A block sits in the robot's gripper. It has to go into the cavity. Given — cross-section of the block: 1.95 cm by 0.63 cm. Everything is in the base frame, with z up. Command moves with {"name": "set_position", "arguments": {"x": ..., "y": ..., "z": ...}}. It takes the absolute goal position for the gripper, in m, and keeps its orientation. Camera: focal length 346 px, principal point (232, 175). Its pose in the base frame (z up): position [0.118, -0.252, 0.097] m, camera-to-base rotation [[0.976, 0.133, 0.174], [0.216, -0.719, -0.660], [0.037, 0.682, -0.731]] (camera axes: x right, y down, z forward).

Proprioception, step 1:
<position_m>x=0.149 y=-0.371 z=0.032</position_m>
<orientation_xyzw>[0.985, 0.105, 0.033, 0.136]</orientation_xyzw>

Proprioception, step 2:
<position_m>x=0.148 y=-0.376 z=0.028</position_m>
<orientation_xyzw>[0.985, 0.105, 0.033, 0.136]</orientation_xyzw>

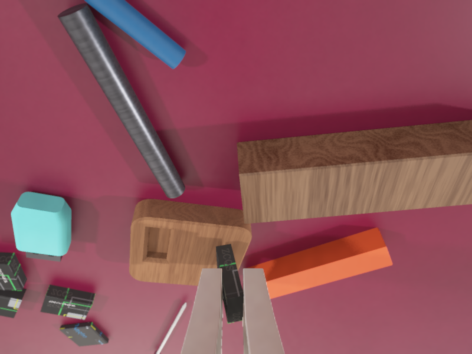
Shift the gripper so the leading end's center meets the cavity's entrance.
{"name": "set_position", "arguments": {"x": 0.120, "y": -0.376, "z": 0.025}}
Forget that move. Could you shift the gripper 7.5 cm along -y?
{"name": "set_position", "arguments": {"x": 0.148, "y": -0.451, "z": 0.028}}
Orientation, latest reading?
[0.985, 0.105, 0.033, 0.136]
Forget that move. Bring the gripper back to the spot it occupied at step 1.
{"name": "set_position", "arguments": {"x": 0.149, "y": -0.371, "z": 0.032}}
